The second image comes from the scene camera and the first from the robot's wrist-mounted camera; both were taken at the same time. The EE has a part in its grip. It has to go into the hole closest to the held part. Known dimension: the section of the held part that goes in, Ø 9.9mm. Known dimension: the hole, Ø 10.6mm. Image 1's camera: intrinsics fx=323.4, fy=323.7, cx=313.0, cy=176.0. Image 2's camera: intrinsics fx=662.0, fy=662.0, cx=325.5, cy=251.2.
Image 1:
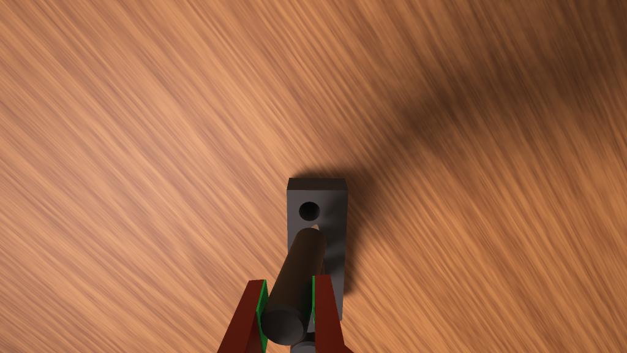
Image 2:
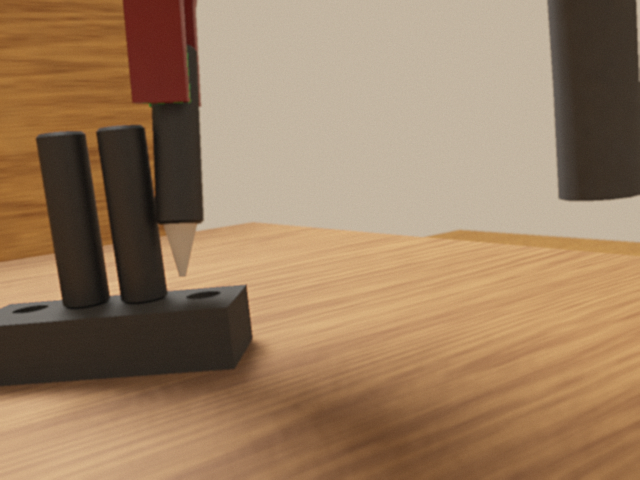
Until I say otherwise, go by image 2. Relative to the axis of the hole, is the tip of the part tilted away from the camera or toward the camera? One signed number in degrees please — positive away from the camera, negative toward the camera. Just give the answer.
-8
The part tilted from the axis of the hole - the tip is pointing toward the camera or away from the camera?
toward
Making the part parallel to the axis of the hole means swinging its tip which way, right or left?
right
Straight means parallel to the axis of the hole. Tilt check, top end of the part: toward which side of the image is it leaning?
Right
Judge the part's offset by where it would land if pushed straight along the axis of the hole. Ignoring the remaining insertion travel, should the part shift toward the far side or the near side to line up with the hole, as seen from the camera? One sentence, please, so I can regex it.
It should shift toward the far side.
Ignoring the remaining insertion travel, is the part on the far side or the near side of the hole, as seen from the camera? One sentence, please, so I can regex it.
It is on the near side.
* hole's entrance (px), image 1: [309, 211]
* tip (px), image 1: [315, 226]
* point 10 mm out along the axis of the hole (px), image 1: [309, 220]
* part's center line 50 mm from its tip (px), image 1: [294, 289]
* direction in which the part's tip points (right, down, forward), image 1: [0.15, -0.28, 0.95]
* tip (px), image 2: [182, 276]
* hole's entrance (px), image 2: [203, 294]
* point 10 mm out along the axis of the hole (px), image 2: [199, 262]
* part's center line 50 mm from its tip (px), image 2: [175, 108]
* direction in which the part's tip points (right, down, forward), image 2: [0.04, 1.00, 0.01]
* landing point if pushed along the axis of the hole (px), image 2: [185, 298]
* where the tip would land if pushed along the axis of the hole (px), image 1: [315, 220]
